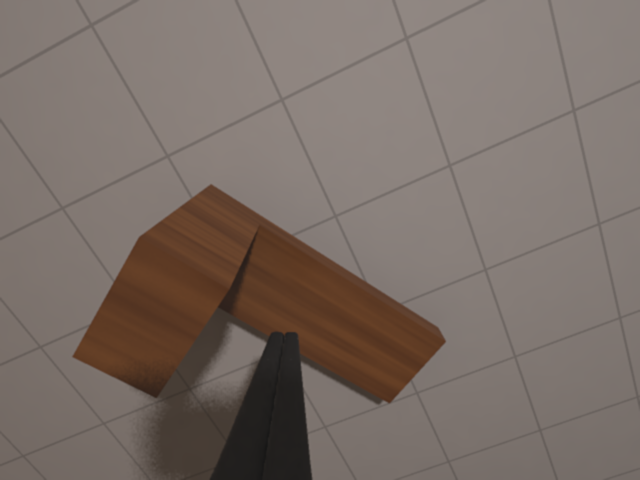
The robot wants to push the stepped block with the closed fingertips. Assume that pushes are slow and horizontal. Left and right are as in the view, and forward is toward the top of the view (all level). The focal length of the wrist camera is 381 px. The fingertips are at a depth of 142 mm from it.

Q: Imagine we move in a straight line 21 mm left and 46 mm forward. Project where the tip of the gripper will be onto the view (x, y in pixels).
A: (216, 231)

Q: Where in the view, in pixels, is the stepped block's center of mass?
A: (253, 291)

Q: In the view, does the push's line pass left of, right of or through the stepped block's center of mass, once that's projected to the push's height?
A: Right of it

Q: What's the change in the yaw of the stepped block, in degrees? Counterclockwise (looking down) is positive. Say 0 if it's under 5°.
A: 14
